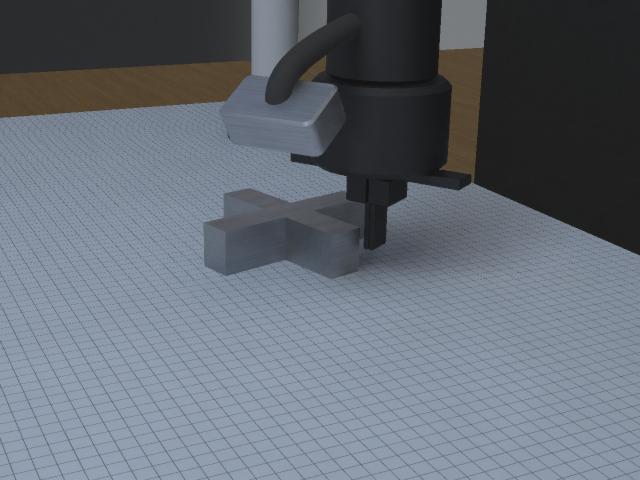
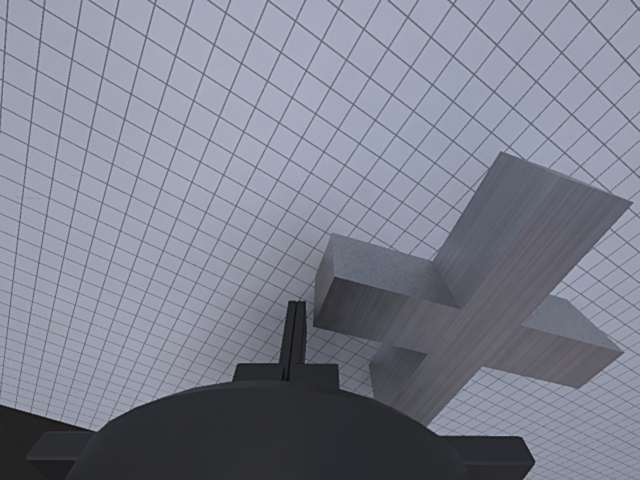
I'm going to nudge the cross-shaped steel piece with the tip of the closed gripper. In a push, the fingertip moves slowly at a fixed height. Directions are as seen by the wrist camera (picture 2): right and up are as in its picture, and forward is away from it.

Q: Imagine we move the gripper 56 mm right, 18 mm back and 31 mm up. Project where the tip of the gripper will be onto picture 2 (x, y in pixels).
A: (460, 240)

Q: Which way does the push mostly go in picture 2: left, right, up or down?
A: right

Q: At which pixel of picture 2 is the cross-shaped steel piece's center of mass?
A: (456, 311)

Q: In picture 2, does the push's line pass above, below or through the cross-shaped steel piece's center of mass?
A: Above it

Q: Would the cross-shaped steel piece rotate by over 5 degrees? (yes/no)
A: yes

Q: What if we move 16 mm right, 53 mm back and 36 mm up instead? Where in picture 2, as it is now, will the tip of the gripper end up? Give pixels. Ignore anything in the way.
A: (354, 215)

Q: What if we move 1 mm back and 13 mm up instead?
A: (297, 284)
